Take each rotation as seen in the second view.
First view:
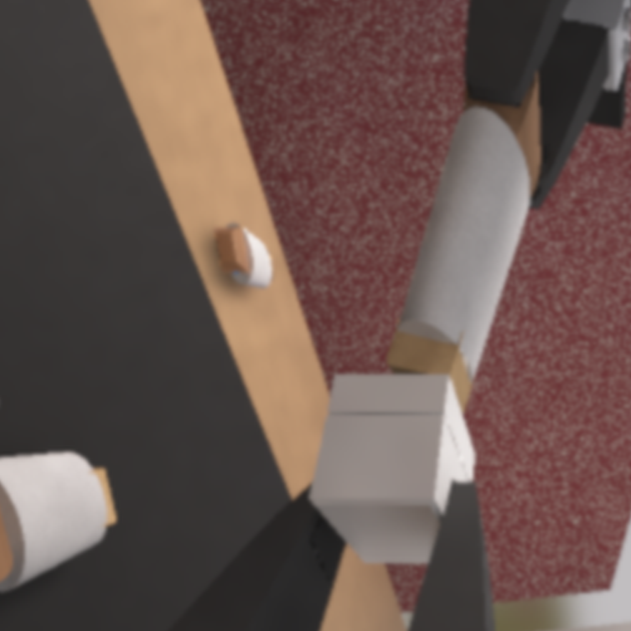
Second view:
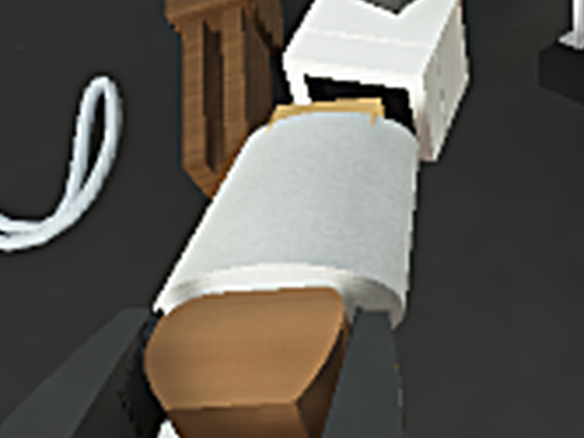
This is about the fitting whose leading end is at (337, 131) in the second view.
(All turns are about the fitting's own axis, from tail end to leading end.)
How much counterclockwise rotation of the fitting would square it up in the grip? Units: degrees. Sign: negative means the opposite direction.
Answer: -5
